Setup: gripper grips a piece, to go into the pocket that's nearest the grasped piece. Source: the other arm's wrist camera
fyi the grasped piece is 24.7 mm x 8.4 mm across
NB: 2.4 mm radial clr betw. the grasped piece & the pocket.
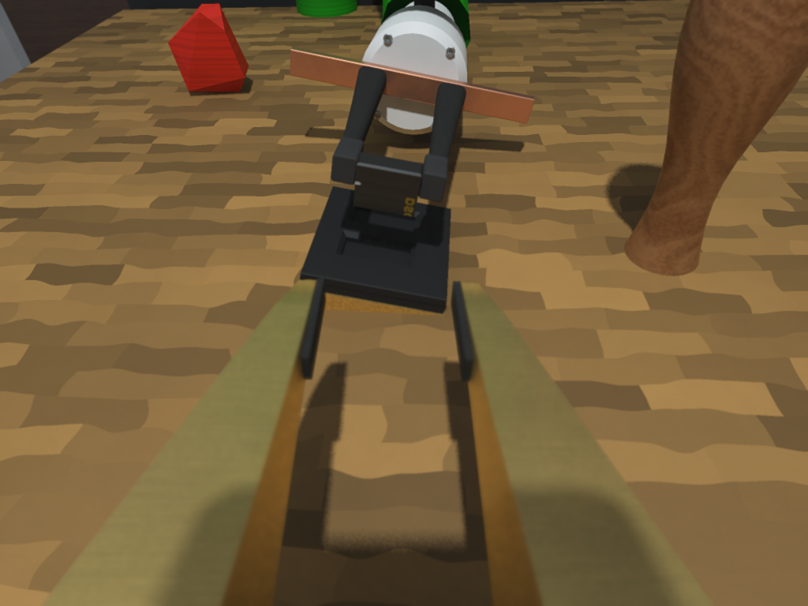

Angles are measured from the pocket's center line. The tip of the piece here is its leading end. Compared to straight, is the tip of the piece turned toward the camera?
No
